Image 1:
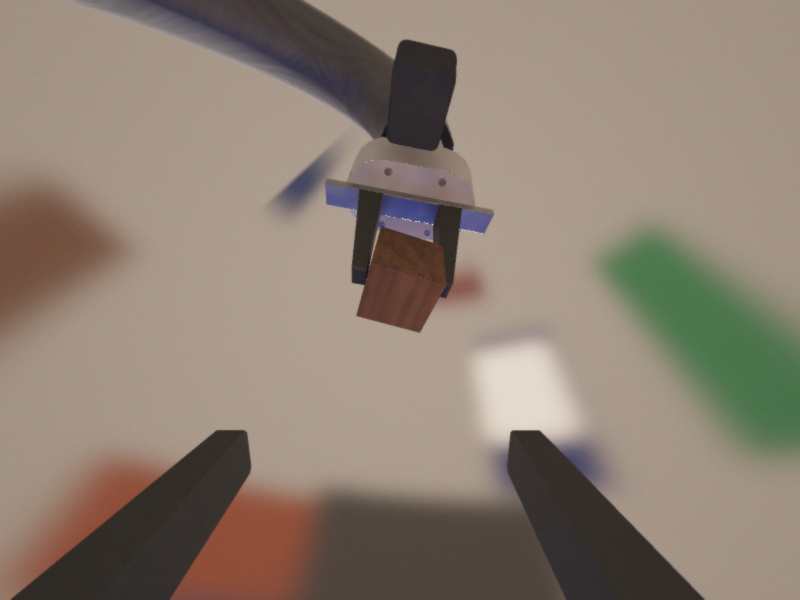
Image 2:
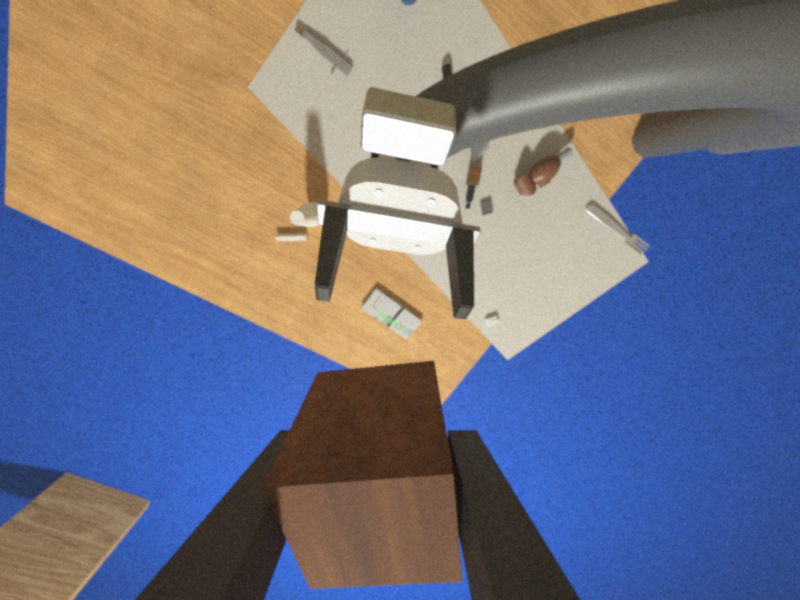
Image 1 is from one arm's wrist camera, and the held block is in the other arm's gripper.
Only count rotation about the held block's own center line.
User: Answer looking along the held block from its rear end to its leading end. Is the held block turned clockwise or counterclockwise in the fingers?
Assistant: Counterclockwise
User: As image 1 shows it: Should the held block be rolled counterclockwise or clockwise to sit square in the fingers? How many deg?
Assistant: 8 deg counterclockwise
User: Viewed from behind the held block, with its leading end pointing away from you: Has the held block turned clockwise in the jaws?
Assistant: No
